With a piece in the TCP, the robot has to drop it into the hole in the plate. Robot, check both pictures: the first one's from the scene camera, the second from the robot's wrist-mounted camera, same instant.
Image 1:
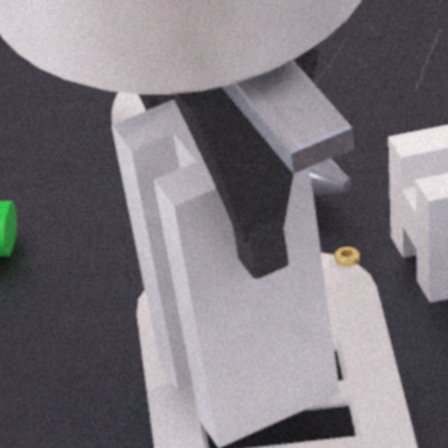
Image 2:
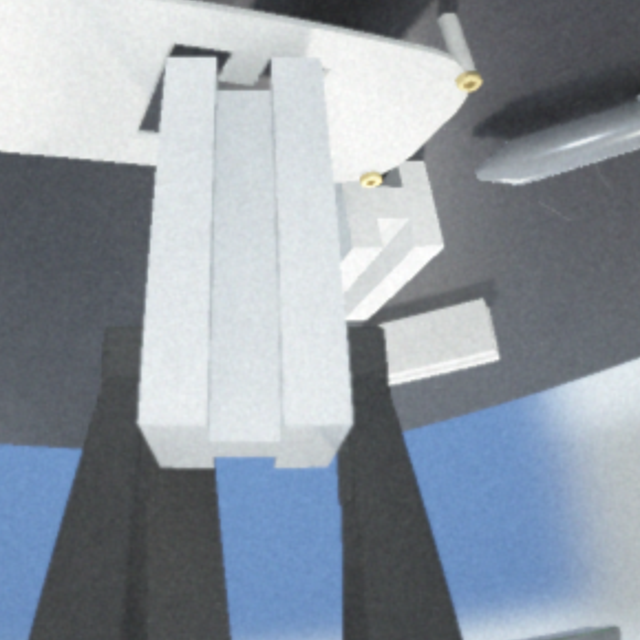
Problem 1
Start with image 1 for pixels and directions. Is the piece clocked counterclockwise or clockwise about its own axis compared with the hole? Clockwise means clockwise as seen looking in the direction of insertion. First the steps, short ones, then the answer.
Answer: Across its tip, its midline runs from [189, 406] to [308, 353]
Matched to the hole, that would run from [182, 390] to [315, 368]
So it's rolled about 20° counterclockwise
Final answer: counterclockwise
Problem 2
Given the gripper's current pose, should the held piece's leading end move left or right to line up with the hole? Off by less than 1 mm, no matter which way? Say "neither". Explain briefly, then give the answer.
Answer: Tip at [249, 379], hole at [274, 396]
Gap along the axis ≈ 4.5 mm
Pushed straight in, it lands at [250, 394]
Its miss has a component of 24.0 px left
Scale that way ≈ 4.3 px/mm
Offset = 24.0 / 4.3 = 5.6 mm
Final answer: right
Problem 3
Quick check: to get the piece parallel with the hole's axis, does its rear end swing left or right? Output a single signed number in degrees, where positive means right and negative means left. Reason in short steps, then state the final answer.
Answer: Tip at [249, 379]
50 mm back along its center line: [222, 220]
If it were straight, that would be at [236, 200]
The difference has a component of 15.6 px left
At about 4.57 px/mm, that's 15.6 / 4.57 = 3.4 mm
Its rear end leans asin(3.4 / 50) = 4° that way, so its tip points right
Final answer: 4
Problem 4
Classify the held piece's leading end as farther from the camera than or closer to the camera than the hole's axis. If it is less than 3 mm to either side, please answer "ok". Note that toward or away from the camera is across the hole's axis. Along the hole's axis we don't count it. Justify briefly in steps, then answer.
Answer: Image 1: tip at [249, 379], hole at [274, 396]
Image 2: tip at [243, 107], hole at [226, 104]
Let g be the gap along the axis, d the offset away from image 1's camera, and s the offset to the right in image 1
s ≈ -5.6 mm
In image 1 it looks 4.3 mm out along the axis: 0.79 g + 0.62 d = 4.3
In image 2 it looks 3.6 mm across the axis (right is positive): 0.89 d - 0.45 s = 3.6
Solving: g = 4.5 mm, d = 1.2 mm
Final answer: ok
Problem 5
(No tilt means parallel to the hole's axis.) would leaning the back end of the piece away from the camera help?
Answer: yes
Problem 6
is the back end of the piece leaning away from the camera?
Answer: no
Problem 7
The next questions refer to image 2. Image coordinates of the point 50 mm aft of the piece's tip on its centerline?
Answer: [244, 320]
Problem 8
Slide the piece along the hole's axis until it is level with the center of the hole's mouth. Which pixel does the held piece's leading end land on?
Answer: [241, 91]
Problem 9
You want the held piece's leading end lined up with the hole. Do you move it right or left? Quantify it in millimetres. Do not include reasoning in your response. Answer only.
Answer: left, 3.7 mm
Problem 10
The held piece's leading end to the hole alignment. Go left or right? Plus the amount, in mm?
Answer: left, 3.7 mm
